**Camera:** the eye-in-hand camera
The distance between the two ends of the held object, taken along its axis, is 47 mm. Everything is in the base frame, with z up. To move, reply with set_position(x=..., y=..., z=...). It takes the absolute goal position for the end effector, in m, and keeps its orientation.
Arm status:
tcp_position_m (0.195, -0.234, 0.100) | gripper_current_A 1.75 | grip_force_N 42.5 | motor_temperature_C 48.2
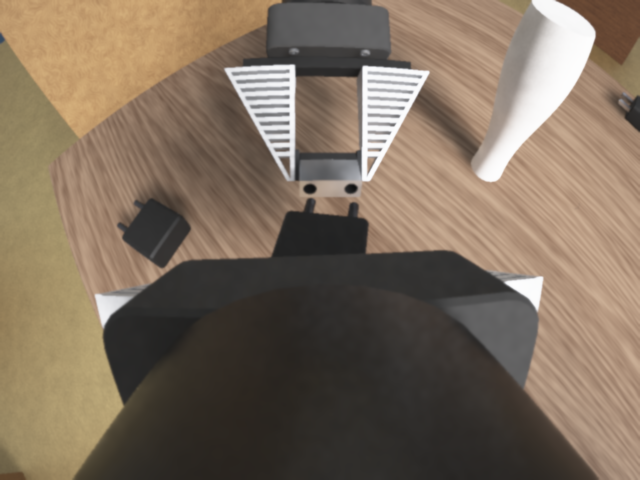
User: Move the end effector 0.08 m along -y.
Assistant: set_position(x=0.195, y=-0.314, z=0.100)
